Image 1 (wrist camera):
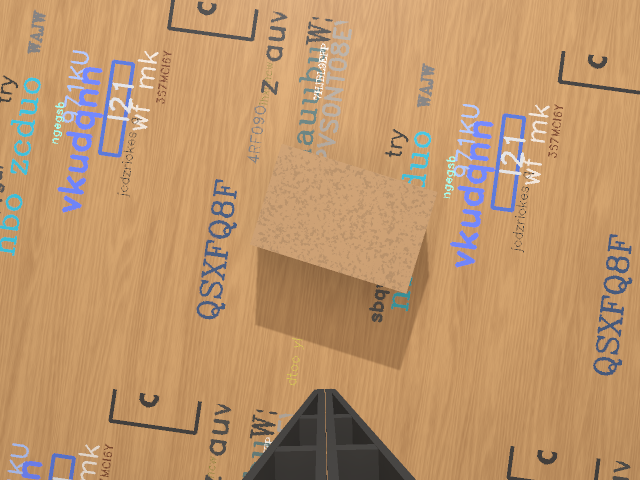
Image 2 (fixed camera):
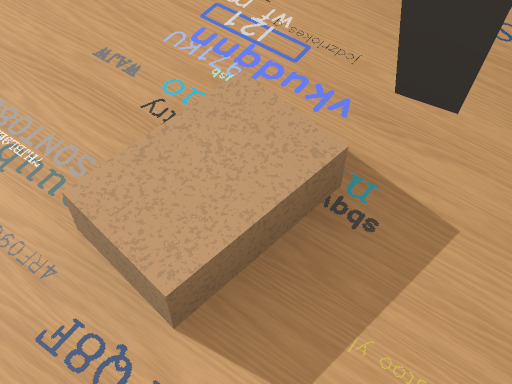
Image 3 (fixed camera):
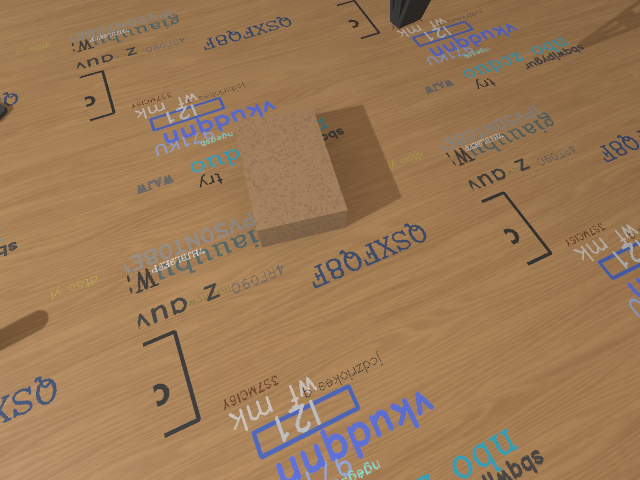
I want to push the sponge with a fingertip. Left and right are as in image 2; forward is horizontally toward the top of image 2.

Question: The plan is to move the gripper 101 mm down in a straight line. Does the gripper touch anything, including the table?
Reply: No
